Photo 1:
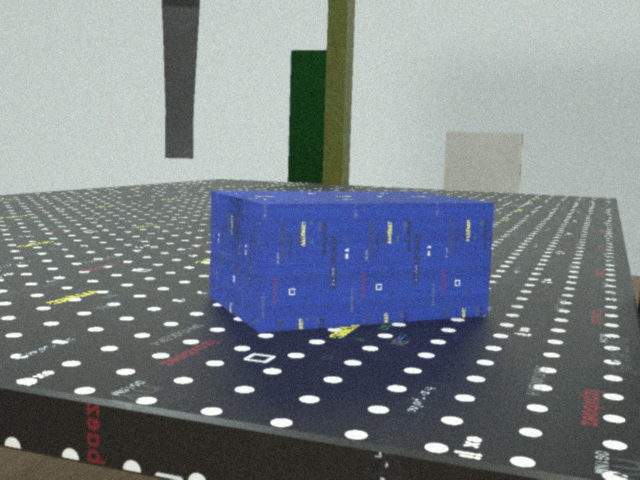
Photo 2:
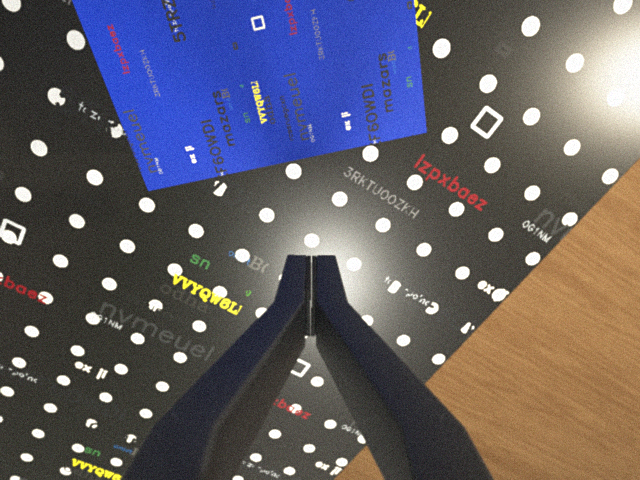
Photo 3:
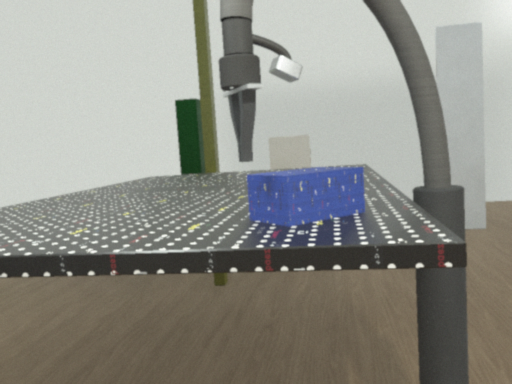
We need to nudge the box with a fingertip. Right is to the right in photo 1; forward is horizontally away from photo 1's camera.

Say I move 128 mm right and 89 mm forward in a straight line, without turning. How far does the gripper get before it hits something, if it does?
All the way
